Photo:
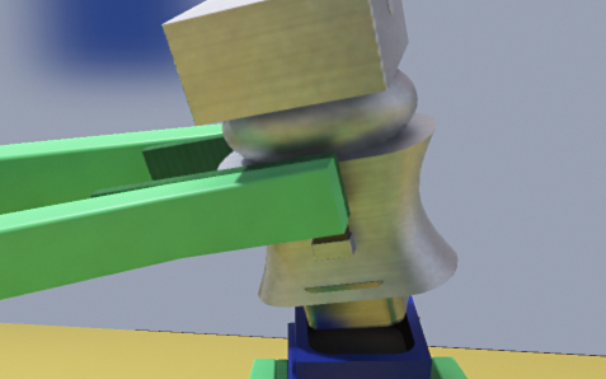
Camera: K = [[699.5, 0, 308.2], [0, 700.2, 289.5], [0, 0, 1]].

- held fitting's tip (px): [362, 302]
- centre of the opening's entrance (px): [358, 324]
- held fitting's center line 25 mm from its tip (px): [332, 178]
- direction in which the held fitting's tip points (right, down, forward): [0.24, 0.85, 0.47]
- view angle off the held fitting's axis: 60°
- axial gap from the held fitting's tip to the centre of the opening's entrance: 5.1 mm
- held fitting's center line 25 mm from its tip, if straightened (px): [369, 174]
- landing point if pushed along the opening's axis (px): [361, 326]
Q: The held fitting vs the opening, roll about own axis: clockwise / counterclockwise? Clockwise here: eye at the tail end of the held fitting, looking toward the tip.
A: clockwise
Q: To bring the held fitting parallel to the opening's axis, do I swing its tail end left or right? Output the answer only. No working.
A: right
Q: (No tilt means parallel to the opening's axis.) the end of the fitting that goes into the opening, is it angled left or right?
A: right
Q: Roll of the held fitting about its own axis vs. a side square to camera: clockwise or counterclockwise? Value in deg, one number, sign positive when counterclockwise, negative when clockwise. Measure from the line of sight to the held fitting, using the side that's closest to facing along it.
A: -16
